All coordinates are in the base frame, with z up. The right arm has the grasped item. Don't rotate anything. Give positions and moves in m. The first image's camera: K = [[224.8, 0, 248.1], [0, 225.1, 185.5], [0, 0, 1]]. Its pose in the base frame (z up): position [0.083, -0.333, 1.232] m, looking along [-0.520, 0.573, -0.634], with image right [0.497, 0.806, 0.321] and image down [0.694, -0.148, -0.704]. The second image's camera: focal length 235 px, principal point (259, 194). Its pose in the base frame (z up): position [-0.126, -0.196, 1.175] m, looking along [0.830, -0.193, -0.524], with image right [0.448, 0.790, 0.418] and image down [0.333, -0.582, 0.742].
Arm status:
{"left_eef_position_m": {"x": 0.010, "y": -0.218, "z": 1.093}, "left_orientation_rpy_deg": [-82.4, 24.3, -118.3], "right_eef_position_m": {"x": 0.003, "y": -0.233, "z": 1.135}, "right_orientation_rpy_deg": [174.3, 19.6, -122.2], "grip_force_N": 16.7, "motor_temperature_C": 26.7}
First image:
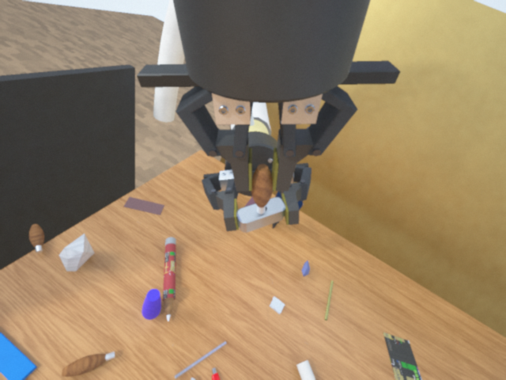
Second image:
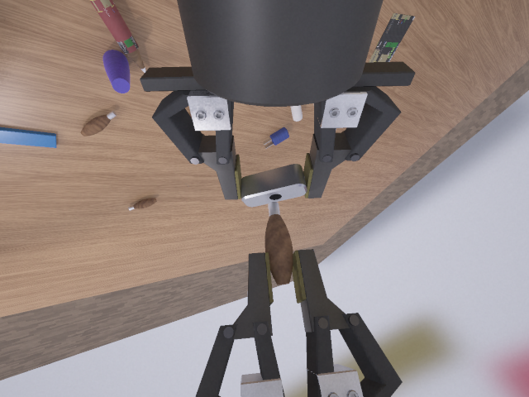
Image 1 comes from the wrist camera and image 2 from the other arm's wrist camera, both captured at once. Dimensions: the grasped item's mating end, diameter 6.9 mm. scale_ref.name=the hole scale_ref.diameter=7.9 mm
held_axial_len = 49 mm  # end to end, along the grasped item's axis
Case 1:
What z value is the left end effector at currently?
1.093
